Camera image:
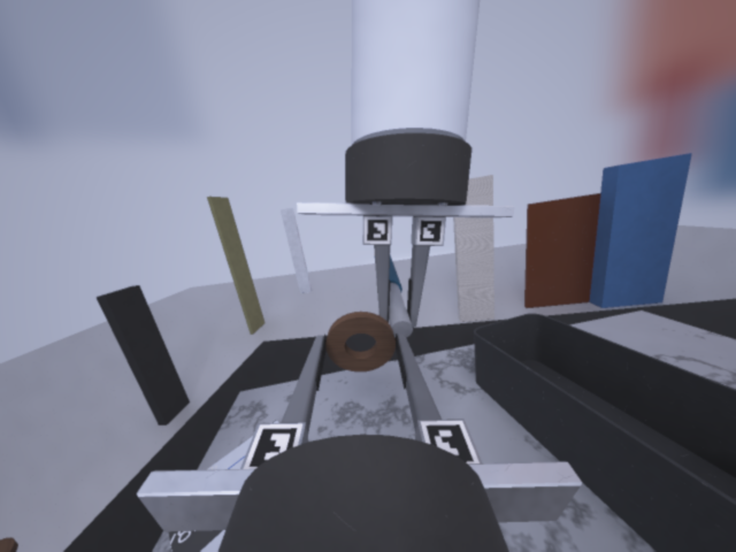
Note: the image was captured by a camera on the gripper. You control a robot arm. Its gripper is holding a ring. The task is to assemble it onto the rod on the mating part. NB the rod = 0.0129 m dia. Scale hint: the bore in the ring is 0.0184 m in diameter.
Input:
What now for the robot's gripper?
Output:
Move the ring 0.0248 m to the right. Then push it straight on.
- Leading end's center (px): (360, 339)
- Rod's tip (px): (401, 330)
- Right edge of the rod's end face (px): (412, 328)
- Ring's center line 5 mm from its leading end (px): (360, 345)
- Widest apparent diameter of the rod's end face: 22 px
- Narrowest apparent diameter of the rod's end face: 17 px
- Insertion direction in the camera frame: [-0.02, -0.43, 0.90]
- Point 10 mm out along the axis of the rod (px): (404, 340)
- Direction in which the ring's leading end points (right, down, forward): [-0.03, -0.43, 0.90]
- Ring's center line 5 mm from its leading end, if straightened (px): (360, 345)
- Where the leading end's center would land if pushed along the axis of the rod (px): (360, 335)
